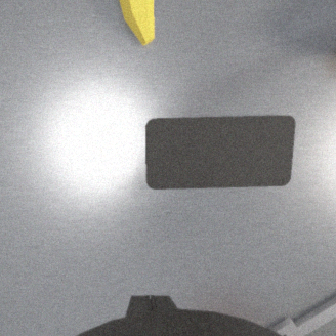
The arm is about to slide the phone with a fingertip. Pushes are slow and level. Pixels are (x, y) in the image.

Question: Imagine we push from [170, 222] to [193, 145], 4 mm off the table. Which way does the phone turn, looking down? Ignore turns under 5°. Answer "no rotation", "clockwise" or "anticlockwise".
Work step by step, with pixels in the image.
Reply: In the image, it goes mostly up.
The center of mass is at [218, 152].
The push's line passes left of the center of mass.
Pushing up, left of the center of mass, turns it clockwise.
Answer: clockwise
